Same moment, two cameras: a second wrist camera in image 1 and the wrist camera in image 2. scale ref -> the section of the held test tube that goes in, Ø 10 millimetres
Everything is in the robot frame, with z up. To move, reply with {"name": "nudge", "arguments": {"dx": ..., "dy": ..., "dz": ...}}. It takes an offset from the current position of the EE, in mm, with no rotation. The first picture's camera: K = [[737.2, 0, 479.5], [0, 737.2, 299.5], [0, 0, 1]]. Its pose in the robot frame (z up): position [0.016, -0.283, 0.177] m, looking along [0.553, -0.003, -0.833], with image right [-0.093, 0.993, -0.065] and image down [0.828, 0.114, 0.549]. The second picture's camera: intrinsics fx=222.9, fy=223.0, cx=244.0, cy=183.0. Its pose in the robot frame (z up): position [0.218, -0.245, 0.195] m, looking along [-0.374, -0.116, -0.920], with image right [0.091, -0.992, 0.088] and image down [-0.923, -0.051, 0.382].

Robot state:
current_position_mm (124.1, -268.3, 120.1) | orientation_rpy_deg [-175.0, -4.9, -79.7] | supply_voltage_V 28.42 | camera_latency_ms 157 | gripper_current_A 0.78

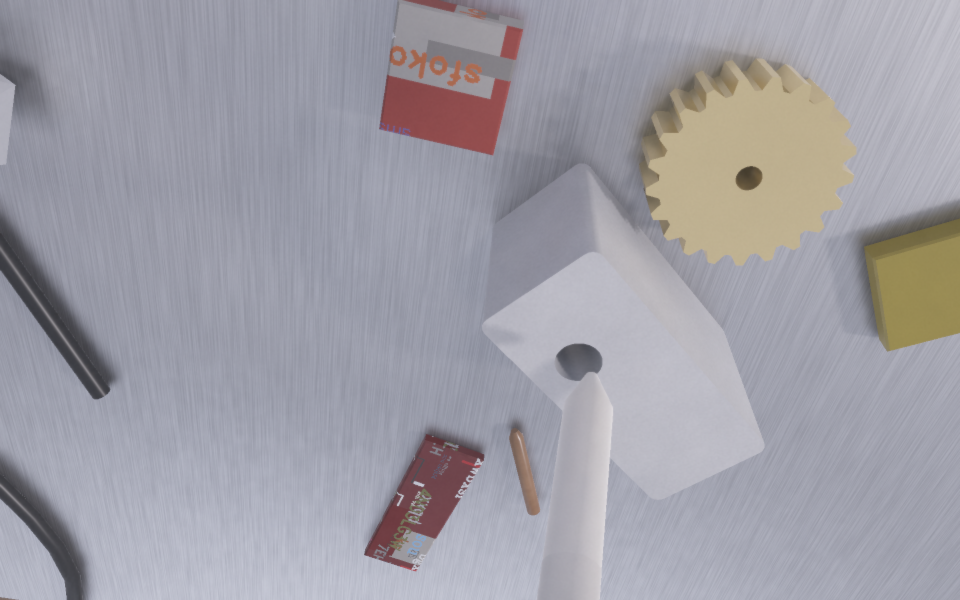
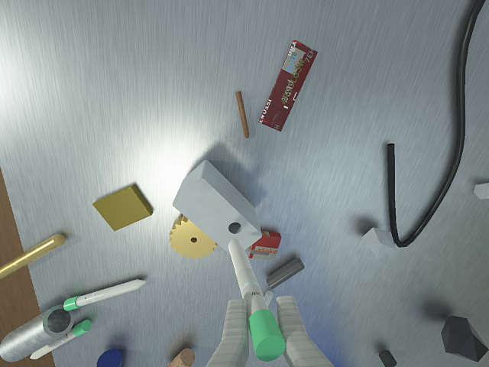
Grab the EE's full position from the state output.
(124.1, -268.3, 120.1)
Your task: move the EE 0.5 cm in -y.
{"name": "nudge", "arguments": {"dx": 0.0, "dy": -5.0, "dz": 0.0}}
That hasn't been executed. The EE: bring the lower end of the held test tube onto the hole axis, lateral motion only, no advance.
{"name": "nudge", "arguments": {"dx": 4.0, "dy": -1.7, "dz": 0.0}}
